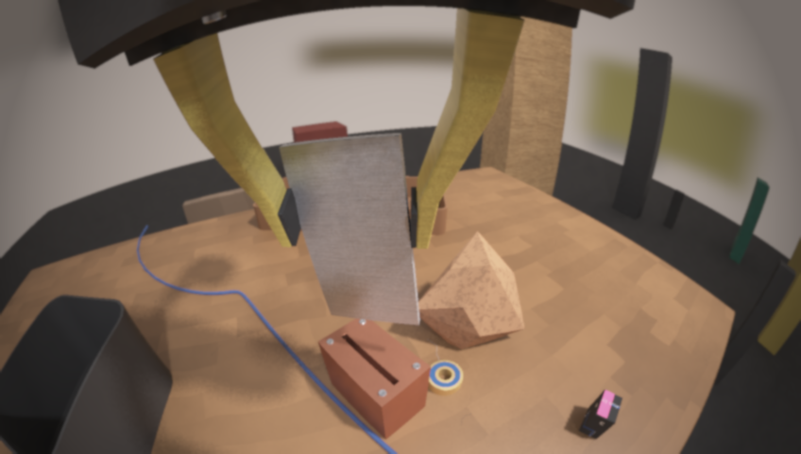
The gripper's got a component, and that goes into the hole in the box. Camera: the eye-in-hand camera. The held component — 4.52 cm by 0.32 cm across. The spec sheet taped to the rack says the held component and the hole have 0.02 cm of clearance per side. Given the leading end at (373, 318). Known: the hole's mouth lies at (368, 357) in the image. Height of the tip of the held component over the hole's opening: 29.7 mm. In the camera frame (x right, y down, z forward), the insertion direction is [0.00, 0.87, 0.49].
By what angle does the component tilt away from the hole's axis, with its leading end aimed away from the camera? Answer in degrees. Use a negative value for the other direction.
1
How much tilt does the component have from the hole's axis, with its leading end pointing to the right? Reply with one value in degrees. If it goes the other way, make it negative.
6
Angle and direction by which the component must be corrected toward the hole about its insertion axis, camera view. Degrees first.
34° clockwise
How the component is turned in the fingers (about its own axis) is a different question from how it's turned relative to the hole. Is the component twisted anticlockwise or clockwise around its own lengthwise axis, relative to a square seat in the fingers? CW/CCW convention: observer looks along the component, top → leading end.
Clockwise
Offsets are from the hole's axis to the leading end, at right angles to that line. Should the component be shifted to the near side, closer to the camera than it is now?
Yes
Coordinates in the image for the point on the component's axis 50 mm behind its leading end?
(353, 232)
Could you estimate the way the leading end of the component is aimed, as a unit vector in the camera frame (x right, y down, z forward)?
[0.10, 0.85, 0.51]
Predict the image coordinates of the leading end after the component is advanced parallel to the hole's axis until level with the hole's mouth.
(377, 353)
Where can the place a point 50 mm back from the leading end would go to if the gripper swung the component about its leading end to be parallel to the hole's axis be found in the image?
(366, 229)
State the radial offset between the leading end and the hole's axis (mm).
5.8 mm
